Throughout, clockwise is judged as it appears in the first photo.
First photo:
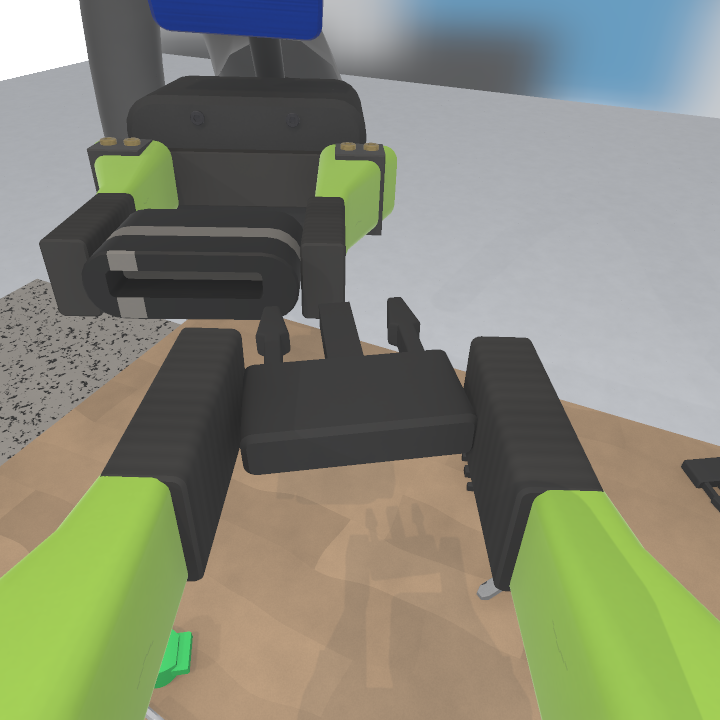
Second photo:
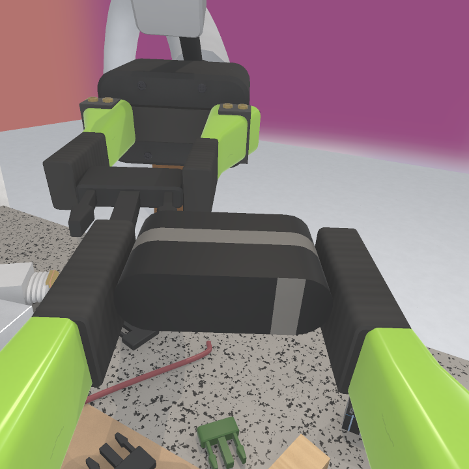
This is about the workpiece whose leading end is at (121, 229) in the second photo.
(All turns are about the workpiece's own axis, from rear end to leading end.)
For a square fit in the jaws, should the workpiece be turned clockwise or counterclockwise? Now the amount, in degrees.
2 degrees clockwise
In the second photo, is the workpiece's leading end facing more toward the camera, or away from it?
toward
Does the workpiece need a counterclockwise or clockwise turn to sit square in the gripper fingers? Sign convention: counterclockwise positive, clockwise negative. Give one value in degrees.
-2
